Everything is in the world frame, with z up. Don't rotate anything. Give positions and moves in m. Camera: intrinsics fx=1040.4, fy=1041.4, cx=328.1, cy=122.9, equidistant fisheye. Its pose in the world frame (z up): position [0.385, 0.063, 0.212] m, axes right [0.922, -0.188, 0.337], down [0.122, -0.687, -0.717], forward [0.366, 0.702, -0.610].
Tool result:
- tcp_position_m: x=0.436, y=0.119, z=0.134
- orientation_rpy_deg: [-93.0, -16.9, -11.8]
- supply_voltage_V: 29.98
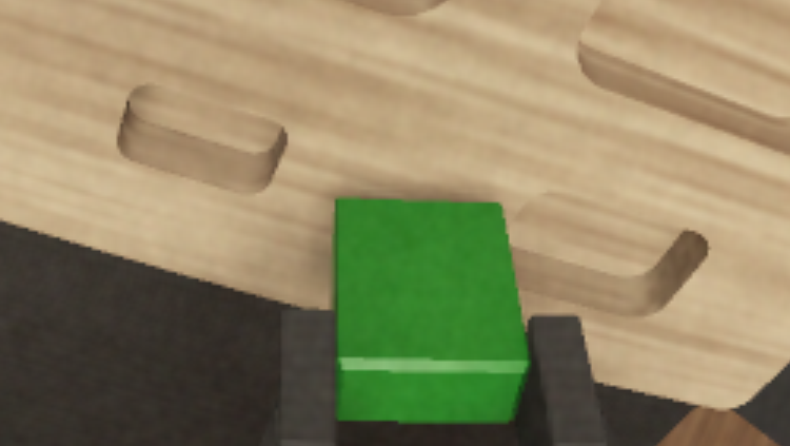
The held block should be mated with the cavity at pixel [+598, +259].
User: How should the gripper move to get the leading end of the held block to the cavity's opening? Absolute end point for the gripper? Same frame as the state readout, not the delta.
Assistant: x=0.462, y=0.116, z=0.134
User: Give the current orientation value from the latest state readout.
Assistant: [-93.0, -16.9, -11.8]
